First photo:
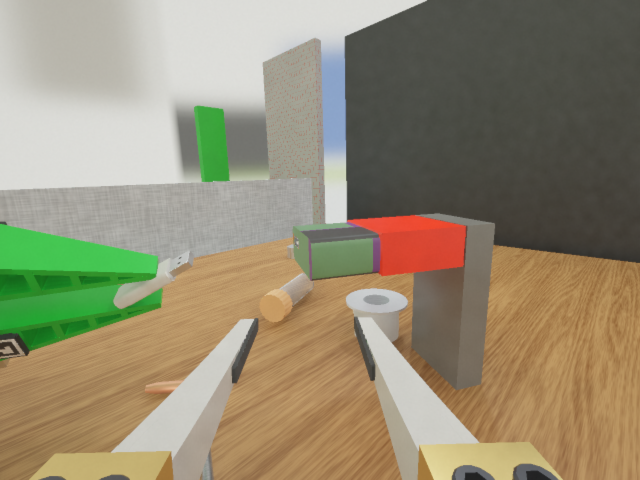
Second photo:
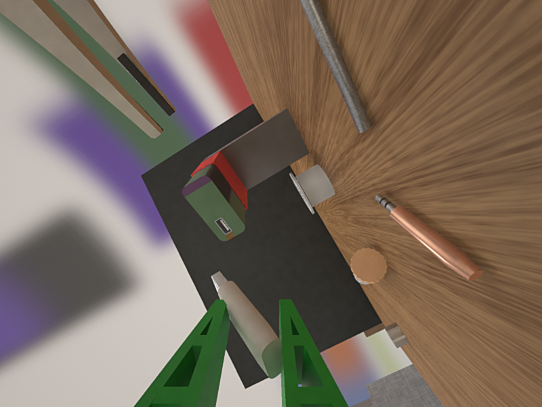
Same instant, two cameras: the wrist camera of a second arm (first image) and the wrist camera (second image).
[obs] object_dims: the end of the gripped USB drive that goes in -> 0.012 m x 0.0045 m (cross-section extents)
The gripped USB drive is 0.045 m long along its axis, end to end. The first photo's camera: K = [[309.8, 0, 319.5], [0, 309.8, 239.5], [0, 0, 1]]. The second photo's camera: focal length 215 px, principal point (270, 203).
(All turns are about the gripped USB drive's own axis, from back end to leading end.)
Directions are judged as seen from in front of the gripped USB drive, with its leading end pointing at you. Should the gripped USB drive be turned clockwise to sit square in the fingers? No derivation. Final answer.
No

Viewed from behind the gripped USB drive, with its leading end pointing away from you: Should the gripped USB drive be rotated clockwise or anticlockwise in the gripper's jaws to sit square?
Clockwise

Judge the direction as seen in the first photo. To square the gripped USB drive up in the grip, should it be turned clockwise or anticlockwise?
Anticlockwise
